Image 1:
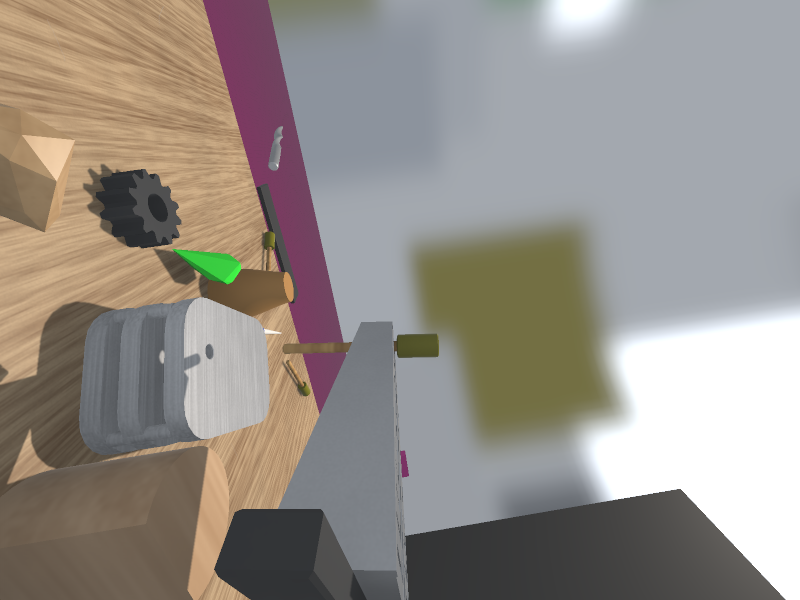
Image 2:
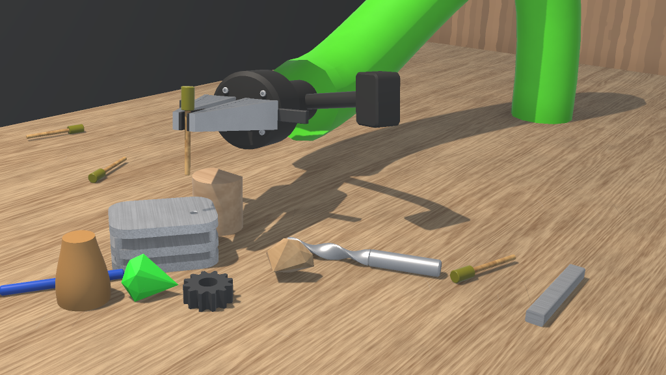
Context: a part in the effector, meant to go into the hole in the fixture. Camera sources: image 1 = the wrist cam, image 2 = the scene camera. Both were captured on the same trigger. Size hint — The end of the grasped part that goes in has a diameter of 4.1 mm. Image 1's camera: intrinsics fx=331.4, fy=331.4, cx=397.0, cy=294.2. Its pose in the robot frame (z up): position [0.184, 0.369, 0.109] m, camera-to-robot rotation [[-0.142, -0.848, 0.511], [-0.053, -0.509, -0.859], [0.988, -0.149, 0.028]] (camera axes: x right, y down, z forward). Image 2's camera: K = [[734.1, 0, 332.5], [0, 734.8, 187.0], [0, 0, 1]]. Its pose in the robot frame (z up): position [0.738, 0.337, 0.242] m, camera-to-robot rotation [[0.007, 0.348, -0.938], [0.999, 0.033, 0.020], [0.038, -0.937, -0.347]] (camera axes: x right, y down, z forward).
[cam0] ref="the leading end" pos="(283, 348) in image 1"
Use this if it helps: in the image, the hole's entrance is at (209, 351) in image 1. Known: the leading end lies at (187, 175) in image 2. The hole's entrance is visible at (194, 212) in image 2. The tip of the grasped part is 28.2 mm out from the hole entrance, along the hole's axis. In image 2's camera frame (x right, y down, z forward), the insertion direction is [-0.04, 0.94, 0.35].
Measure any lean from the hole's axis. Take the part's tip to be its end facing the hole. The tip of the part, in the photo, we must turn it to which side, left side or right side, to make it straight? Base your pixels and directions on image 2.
right

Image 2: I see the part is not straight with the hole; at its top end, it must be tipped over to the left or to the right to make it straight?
It must be tipped to the left.

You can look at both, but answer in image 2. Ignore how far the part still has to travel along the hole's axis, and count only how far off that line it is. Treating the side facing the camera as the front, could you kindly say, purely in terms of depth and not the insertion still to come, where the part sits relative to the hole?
Behind it

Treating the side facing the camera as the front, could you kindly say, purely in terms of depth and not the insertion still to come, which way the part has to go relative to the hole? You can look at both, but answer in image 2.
Toward the front

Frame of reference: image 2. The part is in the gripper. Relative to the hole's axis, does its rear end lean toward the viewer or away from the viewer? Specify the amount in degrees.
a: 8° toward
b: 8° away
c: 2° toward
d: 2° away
b
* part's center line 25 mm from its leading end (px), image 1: (344, 347)
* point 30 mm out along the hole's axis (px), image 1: (284, 340)
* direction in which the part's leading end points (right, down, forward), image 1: [-1.00, 0.03, 0.05]
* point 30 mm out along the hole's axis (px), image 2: (192, 173)
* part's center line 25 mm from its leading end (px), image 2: (187, 140)
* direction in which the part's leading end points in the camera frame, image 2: [-0.05, 0.98, 0.21]
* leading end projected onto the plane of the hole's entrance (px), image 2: (188, 211)
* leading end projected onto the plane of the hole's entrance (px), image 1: (214, 359)
